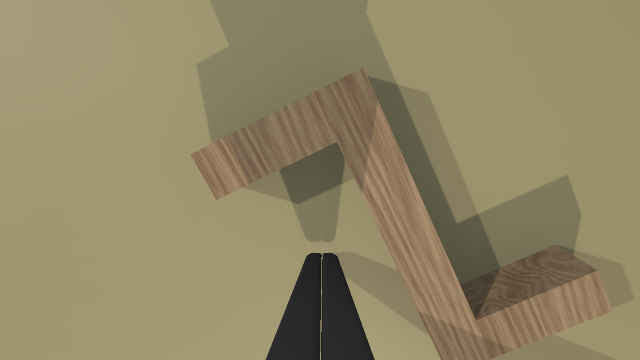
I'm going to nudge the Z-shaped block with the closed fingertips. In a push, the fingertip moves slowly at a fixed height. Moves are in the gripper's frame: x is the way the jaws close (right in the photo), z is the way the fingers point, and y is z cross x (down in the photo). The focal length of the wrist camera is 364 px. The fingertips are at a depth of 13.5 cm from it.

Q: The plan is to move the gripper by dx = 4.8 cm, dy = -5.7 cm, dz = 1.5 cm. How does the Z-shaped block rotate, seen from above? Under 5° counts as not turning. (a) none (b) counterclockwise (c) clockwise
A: c

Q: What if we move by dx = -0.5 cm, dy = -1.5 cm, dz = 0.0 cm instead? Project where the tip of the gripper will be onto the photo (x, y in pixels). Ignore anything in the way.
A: [308, 224]

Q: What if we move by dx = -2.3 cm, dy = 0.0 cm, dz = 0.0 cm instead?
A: [259, 256]
